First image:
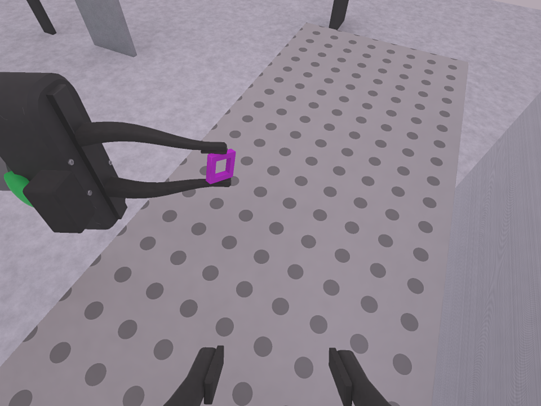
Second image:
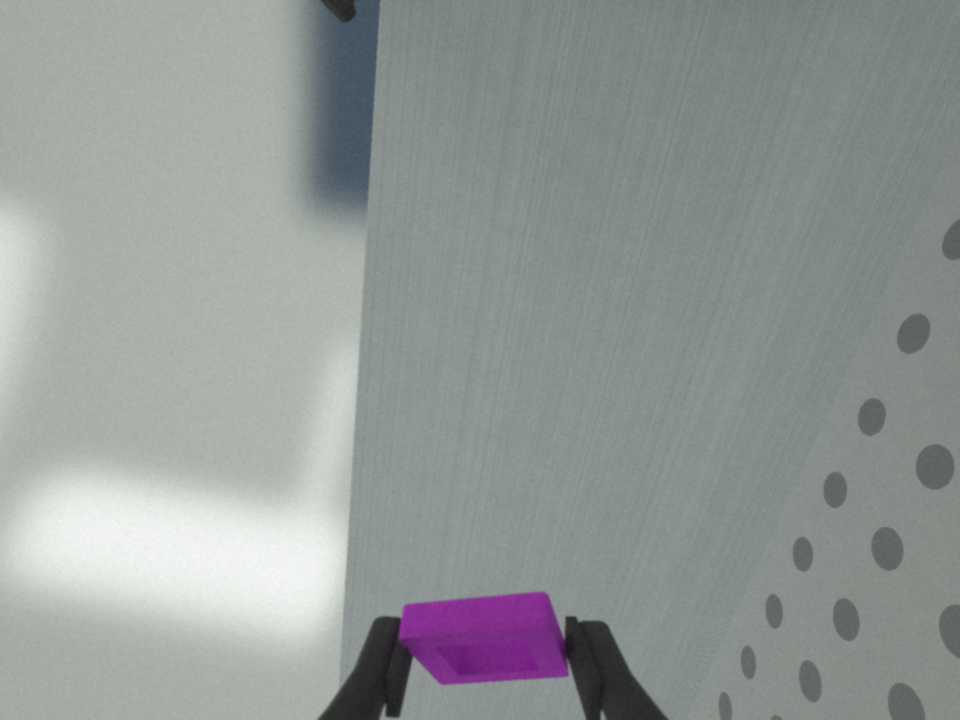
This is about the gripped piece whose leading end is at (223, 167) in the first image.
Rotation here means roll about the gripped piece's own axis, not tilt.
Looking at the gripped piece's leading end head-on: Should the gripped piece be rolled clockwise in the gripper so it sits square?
no
